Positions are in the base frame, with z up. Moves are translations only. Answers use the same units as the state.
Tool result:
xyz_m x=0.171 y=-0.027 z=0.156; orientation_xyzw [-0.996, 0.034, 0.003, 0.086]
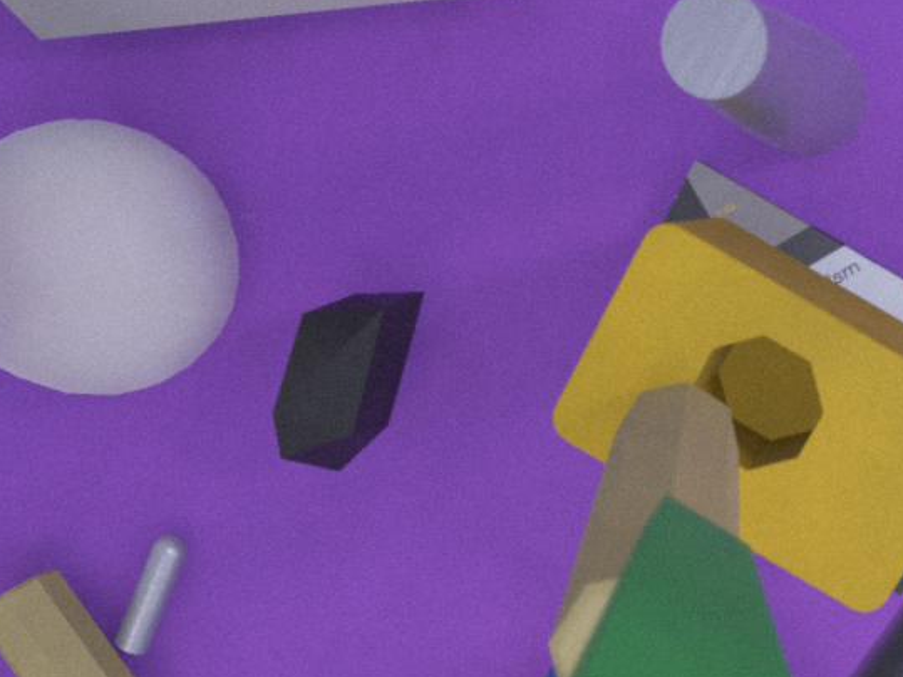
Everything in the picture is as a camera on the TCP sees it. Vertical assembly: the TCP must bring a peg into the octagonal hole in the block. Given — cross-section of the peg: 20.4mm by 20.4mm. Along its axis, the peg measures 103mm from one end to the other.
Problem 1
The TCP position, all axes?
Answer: x=0.171 y=-0.027 z=0.156
